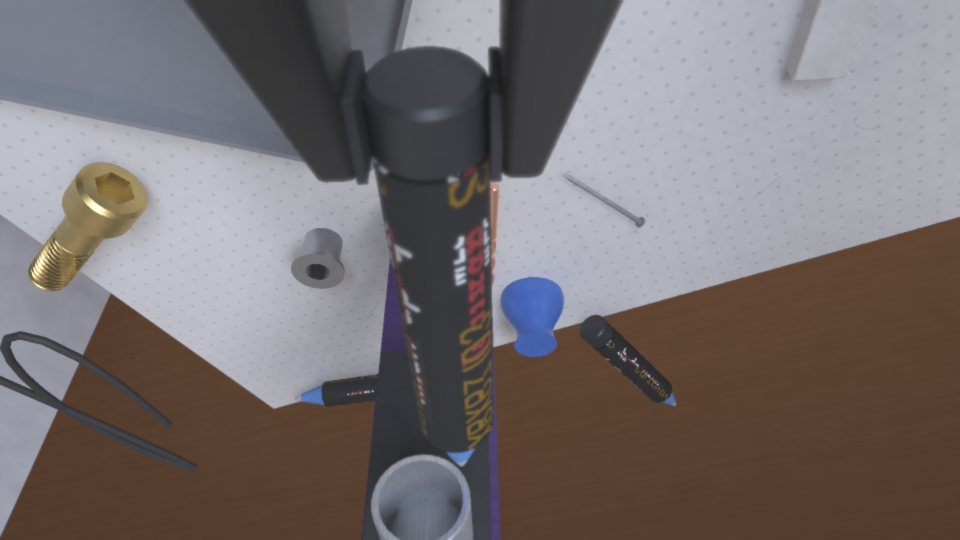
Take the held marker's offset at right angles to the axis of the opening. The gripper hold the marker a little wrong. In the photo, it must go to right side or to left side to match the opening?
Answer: Left side
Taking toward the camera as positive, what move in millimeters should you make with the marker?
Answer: 7.4 mm
